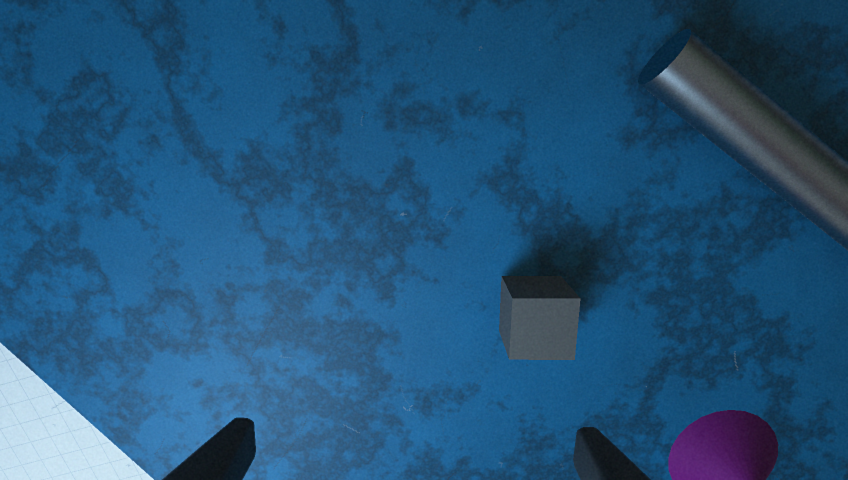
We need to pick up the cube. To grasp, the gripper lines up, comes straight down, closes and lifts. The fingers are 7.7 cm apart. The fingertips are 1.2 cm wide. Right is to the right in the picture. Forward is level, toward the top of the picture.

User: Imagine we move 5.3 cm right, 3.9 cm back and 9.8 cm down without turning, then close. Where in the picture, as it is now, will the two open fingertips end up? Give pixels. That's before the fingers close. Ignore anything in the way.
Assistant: [450, 369] and [615, 373]

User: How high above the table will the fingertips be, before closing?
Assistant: 1.2 cm

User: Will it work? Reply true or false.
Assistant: false
